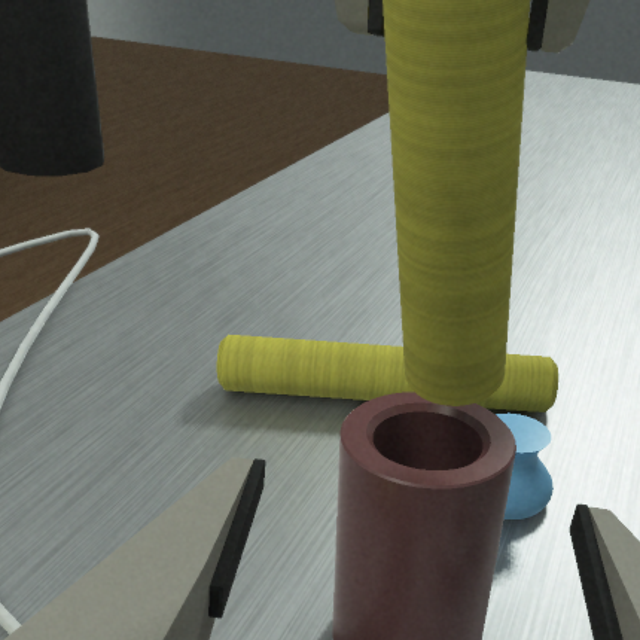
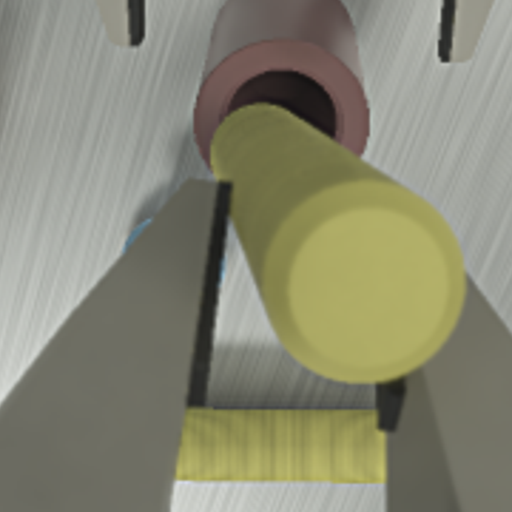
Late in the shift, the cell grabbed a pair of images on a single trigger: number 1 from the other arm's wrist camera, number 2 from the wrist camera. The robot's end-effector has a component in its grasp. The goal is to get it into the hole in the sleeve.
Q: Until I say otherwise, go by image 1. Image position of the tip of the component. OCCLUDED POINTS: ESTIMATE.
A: (454, 378)
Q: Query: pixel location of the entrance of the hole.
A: (428, 434)
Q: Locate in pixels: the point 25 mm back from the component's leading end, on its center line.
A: (455, 258)
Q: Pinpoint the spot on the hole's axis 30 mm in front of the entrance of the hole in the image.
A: (445, 275)
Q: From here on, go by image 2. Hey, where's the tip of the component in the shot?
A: (260, 153)
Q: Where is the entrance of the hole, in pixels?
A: (281, 124)
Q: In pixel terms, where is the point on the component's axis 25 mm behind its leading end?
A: (274, 171)
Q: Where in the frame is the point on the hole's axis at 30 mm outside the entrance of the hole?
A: (279, 193)
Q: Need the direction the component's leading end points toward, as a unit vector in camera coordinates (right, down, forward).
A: [-0.08, -0.10, 0.99]
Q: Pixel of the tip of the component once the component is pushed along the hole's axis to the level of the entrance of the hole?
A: (261, 130)
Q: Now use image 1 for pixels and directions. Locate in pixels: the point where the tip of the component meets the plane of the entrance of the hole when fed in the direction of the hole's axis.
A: (447, 432)
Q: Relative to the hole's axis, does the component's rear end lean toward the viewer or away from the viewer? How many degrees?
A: 16.3 degrees toward
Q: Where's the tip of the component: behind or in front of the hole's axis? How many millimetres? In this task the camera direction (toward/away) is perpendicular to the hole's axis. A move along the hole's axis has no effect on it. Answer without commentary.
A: 1 mm behind
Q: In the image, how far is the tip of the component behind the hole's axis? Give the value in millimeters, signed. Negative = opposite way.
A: 1
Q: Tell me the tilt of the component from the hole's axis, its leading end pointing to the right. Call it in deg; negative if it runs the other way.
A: 5.1
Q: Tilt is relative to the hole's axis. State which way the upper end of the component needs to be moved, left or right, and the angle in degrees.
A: Right, 5.1 degrees
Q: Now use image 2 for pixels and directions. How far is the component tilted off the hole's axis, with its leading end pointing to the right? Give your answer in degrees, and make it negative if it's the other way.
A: -5.8
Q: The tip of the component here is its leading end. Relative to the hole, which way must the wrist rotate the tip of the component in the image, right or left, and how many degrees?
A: Right, 5.8 degrees
